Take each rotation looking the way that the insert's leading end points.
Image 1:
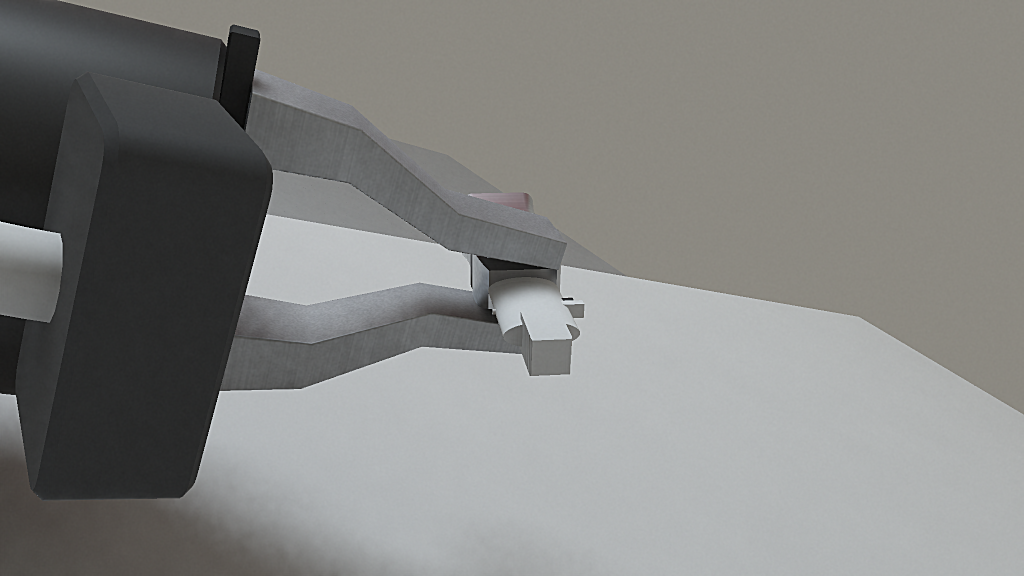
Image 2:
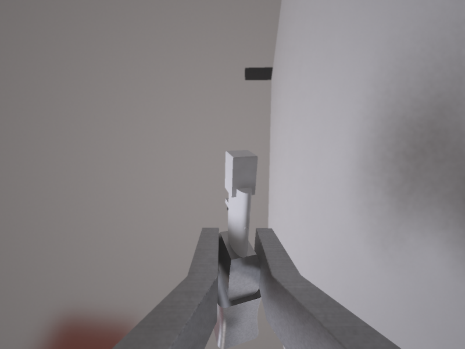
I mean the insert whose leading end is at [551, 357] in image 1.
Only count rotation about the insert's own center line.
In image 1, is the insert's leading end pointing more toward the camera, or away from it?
Toward

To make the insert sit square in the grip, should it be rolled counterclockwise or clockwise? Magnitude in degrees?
Counterclockwise, 15°
